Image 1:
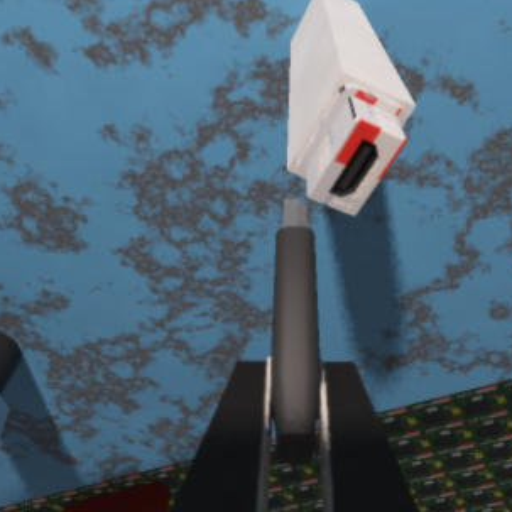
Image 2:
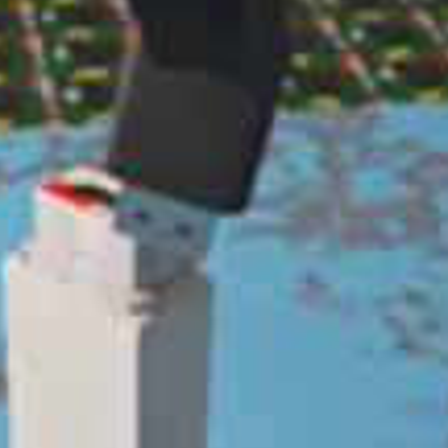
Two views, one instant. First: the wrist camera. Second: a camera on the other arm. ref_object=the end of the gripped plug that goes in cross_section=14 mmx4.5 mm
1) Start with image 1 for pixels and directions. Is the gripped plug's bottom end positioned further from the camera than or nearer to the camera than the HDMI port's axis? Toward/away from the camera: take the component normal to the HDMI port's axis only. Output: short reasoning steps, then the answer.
Image 1: leading end at (295,219), HDMI port at (355,170)
Image 2: leading end at (161,240), HDMI port at (108,198)
Let g be the gap along the axis, d the offset away from image 1's camera, and s the offset to the right in image 1
s ≈ -13.4 mm
In image 1 it looks 7.6 mm out along the axis: 0.58 g + 0.81 d + 0.11 s = 7.6
In image 2 it looks -5.9 mm out along the axis: 0.88 g - 0.09 d + 0.47 s = -5.9
Solving: g = 1.5 mm, d = 10.1 mm
=> Further
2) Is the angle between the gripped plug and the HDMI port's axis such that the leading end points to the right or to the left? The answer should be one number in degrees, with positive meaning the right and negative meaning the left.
1
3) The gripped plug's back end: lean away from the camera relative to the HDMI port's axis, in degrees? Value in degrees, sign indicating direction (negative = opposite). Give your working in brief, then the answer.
If it were straight, the gripped plug would be seen about 41° from end-on
It's seen about 52° from end-on
Its back end leans 52 - 41 = 11° further from the camera, so its leading end points nearer to the camera
=> 11
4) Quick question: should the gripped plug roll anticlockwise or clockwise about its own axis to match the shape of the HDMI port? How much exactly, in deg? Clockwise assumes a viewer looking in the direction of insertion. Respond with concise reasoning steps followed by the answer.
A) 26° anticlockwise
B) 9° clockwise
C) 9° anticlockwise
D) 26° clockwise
Across its leading end, its midline runs from (284,219) to (305,219)
Matched to the HDMI port, that would run from (285,216) to (304,222)
So it's rolled about 26° anticlockwise
=> D
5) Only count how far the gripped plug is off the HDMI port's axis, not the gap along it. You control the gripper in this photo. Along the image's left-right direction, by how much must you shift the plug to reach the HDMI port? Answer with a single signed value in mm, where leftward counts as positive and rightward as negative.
-13.4 mm
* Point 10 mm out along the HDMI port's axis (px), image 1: (362,202)
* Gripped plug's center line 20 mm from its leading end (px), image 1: (295,313)
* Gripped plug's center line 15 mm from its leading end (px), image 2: (184,150)
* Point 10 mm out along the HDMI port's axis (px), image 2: (108,139)
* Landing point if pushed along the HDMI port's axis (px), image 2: (160,249)
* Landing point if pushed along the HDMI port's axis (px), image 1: (295,215)
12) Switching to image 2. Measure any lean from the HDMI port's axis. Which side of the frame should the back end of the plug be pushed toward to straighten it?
Left
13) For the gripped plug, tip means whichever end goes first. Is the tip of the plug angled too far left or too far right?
Too far left
